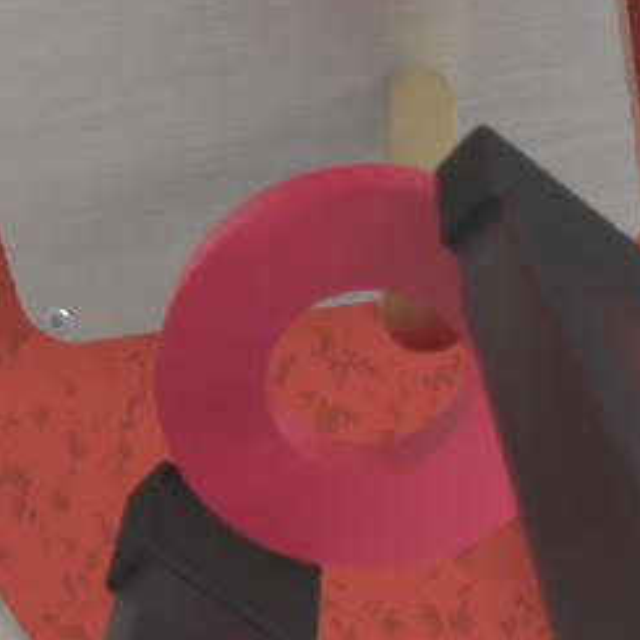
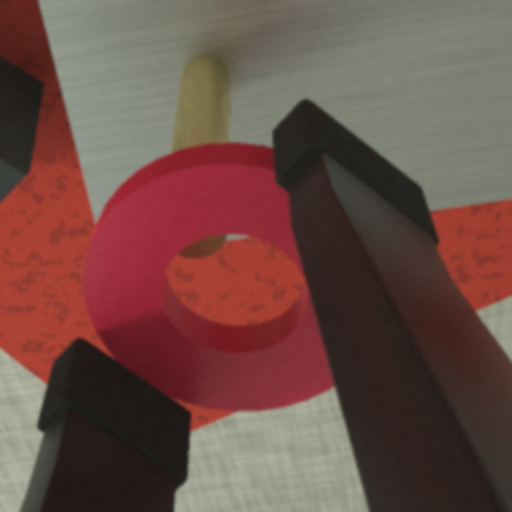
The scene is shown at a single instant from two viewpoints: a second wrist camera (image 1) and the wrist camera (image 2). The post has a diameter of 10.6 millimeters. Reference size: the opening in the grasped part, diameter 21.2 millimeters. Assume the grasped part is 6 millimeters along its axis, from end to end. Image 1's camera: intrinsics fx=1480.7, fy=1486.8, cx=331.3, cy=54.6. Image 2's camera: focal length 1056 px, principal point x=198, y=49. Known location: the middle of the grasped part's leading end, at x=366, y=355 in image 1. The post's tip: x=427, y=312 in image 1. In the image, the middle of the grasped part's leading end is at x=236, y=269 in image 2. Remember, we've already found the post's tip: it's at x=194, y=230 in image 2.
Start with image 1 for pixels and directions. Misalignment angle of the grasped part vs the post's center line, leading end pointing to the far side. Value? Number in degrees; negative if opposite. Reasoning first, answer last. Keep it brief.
Leading end at x=366, y=355
10 mm back along its center line: x=370, y=404
If it were straight, that would be at x=365, y=410
The difference has a component of 5.5 px to the near side
At about 8.53 px/mm, that's 5.5 / 8.53 = 0.6 mm
Its rear end leans asin(0.6 / 10) = 3° that way, so its leading end points to the far side
=> 3
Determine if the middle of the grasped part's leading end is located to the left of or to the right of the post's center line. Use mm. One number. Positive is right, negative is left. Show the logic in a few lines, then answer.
Leading end at x=366, y=355, post at x=427, y=312
Gap along the axis ≈ 9.9 mm
Pushed straight on, it lands at x=368, y=306
Its miss has a component of 59.1 px left
Scale that way ≈ 8.91 px/mm
Offset = 59.1 / 8.91 = 6.6 mm
=> -6.6
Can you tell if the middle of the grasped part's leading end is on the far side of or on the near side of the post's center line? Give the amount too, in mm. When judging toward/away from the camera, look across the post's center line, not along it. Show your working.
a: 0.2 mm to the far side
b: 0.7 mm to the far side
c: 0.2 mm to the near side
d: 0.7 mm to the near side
Image 1: leading end at x=366, y=355, post at x=427, y=312
Image 2: leading end at x=236, y=269, post at x=194, y=230
Let g be the gap along the axis, d the offset away from image 1's camera, and s the offset to the right in image 1
s ≈ -6.6 mm
In image 1 it looks 4.3 mm out along the axis: 0.52 g + 0.86 d + 0.03 s = 4.3
In image 2 it looks 5.2 mm out along the axis: 0.52 g - 0.85 d + 0.07 s = 5.2
Solving: g = 9.8 mm, d = -0.7 mm
=> d
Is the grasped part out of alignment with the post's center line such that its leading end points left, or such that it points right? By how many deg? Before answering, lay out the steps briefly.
Leading end at x=366, y=355
10 mm back along its center line: x=370, y=404
If it were straight, that would be at x=365, y=410
The difference has a component of 5.5 px right
At about 10.03 px/mm, that's 5.5 / 10.03 = 0.5 mm
Its rear end leans asin(0.5 / 10) = 3° that way, so its leading end points left
=> 3 degrees left
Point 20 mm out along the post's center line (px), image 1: x=431, y=417
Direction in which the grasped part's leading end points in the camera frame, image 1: [-0.01, -0.30, 0.95]
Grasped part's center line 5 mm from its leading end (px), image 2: x=234, y=290
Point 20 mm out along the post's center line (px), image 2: x=188, y=304
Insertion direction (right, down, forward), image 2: [0.04, -0.36, 0.93]
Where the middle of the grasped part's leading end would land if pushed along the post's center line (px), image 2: x=236, y=234
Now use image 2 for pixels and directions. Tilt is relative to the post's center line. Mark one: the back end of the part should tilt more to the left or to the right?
right
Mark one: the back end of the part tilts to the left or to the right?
left
